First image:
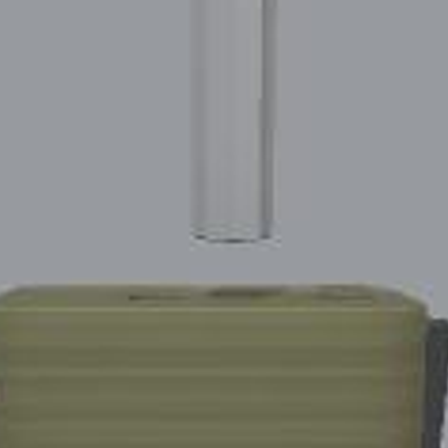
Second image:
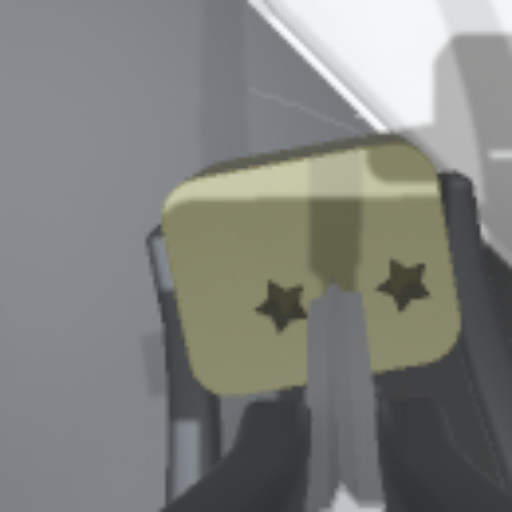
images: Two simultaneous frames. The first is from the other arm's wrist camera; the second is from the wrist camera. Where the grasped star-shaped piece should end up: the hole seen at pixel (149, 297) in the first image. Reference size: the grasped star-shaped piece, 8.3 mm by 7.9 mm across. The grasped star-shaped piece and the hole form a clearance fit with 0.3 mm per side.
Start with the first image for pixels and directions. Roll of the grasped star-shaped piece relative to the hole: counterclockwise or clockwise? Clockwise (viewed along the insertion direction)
Clockwise

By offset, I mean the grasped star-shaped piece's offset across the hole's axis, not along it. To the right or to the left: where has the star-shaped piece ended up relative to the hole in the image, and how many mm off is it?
To the right, 8.6 mm

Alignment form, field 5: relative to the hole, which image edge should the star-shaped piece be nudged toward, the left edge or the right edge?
Left edge

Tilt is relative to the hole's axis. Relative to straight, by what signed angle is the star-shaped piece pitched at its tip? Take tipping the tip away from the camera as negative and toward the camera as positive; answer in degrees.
-5.8°

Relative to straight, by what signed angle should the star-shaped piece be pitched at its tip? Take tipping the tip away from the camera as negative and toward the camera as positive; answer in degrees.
+5.8°
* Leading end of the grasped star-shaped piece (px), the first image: (232, 240)
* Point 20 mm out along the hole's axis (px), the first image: (147, 96)
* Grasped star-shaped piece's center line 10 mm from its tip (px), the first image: (233, 139)
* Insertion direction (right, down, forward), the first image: [0.00, 0.98, 0.21]
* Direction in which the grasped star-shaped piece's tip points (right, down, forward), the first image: [0.00, 0.95, 0.31]
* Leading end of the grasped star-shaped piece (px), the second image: (336, 304)
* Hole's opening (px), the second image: (283, 305)
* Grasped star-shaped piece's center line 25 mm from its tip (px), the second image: (338, 353)
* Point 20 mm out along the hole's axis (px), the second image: (277, 329)
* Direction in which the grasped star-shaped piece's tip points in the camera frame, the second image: [0.00, -0.30, 0.95]
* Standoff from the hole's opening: 5.9 mm
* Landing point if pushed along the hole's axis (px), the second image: (336, 298)
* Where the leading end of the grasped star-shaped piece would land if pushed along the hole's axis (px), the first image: (232, 297)

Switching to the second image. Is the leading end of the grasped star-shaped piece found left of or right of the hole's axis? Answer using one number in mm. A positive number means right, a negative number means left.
8.5

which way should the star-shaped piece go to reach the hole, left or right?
left

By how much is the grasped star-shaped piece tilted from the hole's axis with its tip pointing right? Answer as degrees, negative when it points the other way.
-1.0

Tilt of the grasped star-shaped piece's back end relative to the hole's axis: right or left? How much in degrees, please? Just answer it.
1.0 deg right
